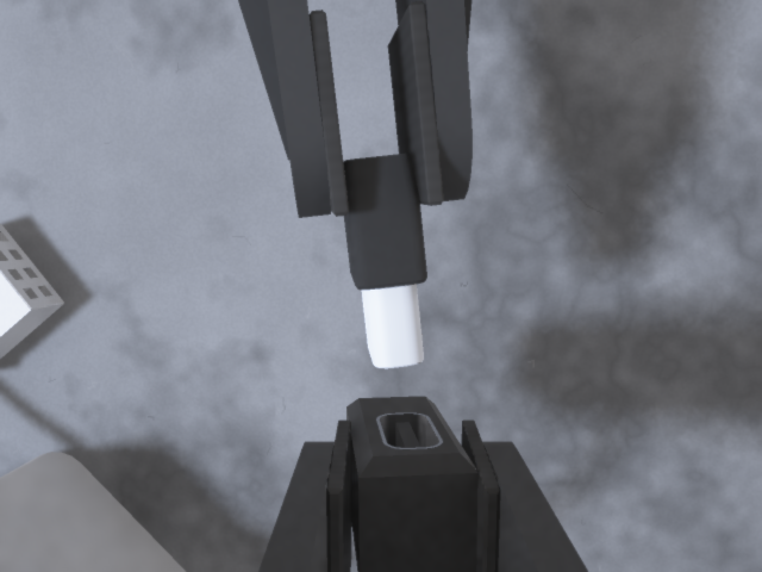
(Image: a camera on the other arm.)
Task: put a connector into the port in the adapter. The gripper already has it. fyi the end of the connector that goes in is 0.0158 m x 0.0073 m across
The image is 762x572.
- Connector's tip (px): (394, 353)
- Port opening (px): (407, 429)
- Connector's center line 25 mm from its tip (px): (376, 184)
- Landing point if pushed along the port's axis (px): (395, 429)
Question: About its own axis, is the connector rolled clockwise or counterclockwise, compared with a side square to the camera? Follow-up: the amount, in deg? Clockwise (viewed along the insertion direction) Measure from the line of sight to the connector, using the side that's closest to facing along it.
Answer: Counterclockwise, 5°
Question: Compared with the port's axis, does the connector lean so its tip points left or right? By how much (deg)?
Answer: Right, 6°
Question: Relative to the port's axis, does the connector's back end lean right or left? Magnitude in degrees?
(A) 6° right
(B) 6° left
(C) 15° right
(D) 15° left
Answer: B
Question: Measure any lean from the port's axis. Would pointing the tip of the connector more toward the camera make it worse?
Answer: No
